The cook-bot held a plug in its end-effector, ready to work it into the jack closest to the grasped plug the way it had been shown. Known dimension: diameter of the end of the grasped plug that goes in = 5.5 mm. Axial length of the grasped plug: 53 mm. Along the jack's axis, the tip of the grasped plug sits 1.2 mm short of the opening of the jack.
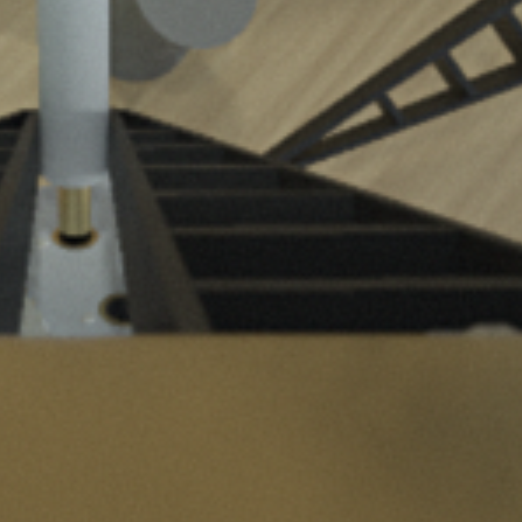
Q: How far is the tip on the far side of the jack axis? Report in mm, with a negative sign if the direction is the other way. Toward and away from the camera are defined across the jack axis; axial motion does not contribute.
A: -0.1
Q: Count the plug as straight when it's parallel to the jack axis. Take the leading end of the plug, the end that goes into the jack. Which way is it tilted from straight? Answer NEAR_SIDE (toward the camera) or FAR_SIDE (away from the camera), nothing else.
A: NEAR_SIDE
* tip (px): [75, 230]
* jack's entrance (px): [75, 236]
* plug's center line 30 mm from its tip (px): [73, 62]
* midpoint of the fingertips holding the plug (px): [74, 135]
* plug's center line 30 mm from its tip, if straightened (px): [71, 66]
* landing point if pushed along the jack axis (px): [75, 236]
